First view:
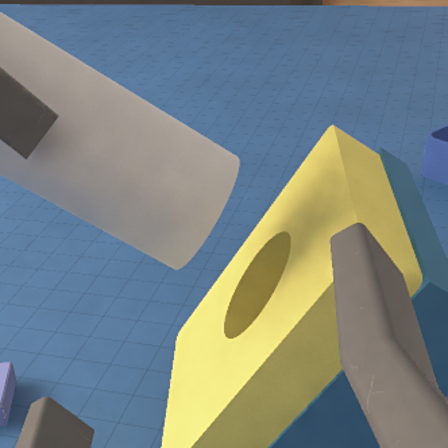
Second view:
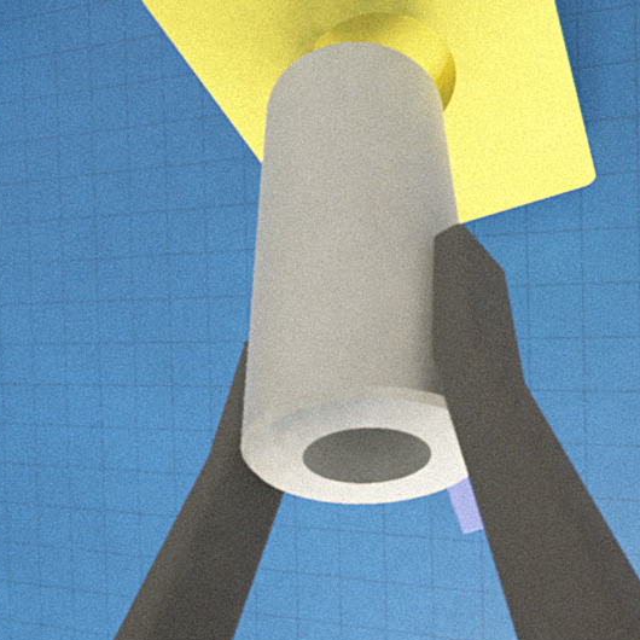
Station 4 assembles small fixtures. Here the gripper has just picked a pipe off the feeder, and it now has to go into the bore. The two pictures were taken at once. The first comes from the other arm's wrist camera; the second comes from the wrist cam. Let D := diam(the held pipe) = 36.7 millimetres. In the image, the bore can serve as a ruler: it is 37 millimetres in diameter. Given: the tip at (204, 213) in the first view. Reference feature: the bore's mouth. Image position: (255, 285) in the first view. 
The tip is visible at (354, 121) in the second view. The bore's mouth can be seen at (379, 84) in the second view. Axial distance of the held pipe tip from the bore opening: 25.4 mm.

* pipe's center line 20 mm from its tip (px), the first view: (144, 178)
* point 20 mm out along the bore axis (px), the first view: (200, 254)
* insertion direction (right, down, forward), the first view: [0.86, 0.44, 0.26]
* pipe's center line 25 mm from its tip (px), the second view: (357, 207)
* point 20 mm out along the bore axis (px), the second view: (381, 140)
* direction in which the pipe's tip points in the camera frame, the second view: [-0.03, -0.81, 0.58]
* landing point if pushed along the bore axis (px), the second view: (353, 48)
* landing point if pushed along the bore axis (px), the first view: (276, 255)

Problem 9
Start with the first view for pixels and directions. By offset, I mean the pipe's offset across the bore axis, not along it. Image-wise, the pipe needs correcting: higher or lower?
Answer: Lower

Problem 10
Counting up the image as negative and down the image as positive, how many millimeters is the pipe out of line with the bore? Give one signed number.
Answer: -10.9 mm

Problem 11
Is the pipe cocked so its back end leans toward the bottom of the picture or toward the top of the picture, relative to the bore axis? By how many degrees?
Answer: 0°

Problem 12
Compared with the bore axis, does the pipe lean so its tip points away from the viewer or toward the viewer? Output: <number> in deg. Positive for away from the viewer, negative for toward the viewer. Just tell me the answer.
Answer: 1

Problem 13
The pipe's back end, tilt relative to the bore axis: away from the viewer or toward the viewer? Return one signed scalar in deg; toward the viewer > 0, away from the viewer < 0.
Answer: 1

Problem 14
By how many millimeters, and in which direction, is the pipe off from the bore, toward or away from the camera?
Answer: 3.4 mm toward the camera
